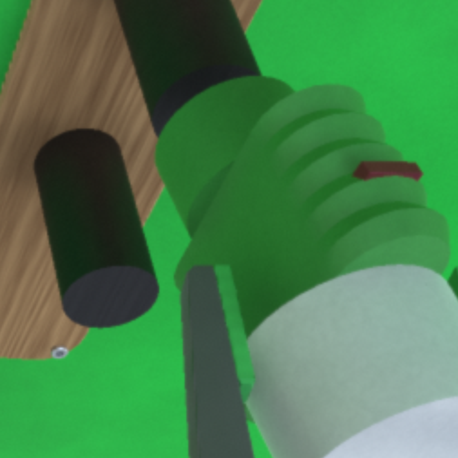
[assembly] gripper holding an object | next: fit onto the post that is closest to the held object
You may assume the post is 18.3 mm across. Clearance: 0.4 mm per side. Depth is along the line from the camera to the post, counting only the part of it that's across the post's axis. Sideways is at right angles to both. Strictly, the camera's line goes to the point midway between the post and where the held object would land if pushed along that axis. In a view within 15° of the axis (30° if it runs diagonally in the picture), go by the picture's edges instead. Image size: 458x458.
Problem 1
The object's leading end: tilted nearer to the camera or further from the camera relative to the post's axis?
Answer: Nearer

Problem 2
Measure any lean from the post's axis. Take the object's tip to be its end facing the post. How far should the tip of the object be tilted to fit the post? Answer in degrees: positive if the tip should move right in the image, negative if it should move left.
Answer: +7°

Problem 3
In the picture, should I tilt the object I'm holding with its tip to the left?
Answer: No

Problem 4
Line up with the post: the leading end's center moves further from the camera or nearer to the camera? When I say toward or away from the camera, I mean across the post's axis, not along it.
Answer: Further

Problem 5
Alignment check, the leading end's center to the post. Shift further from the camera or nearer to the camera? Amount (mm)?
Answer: 3 mm further
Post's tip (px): (210, 110)
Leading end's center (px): (227, 135)
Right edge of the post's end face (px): (267, 88)
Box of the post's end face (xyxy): [152, 64, 268, 153]
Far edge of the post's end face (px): (223, 147)
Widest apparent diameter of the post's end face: 121 px
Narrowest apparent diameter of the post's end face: 82 px
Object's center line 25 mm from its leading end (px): (295, 257)
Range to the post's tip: 18.9 cm
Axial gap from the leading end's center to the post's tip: 9 mm
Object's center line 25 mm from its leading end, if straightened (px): (272, 259)
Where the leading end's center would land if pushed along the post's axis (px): (213, 96)
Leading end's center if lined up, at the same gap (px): (223, 148)
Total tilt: 7 degrees
